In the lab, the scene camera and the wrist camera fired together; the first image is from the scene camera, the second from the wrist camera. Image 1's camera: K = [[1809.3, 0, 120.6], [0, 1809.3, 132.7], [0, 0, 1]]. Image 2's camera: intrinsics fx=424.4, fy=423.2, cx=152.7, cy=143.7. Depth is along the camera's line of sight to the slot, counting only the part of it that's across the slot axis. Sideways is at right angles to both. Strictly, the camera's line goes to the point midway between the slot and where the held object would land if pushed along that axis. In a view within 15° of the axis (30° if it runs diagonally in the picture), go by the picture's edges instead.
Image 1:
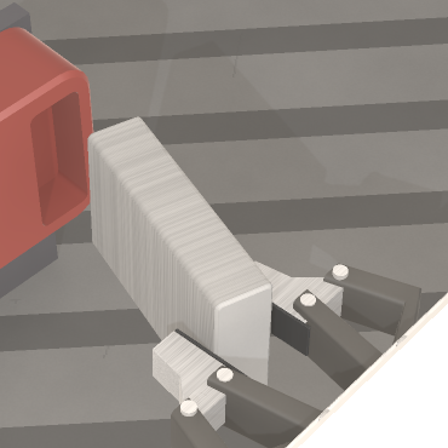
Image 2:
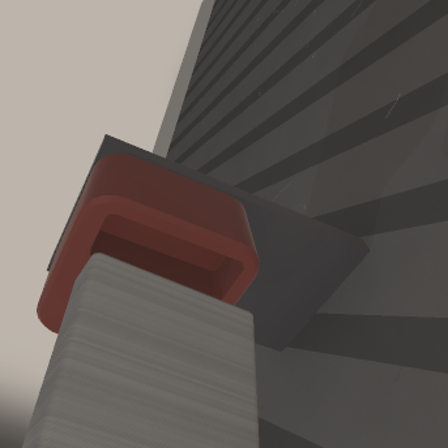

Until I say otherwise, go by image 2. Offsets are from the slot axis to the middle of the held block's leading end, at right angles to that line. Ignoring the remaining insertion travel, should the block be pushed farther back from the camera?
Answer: Yes.

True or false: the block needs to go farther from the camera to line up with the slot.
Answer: True

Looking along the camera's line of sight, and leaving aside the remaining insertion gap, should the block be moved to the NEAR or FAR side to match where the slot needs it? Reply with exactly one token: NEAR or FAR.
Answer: FAR

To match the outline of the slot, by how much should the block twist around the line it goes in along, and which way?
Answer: Anticlockwise, 2°.

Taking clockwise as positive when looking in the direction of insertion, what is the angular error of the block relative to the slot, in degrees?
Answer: 2°

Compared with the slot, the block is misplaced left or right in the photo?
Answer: Left

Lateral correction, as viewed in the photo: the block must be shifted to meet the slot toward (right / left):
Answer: Right

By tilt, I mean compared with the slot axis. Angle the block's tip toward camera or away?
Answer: away

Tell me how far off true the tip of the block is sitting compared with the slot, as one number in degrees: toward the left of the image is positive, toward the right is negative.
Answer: -6°

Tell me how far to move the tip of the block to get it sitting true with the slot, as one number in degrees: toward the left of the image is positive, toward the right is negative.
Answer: 6°
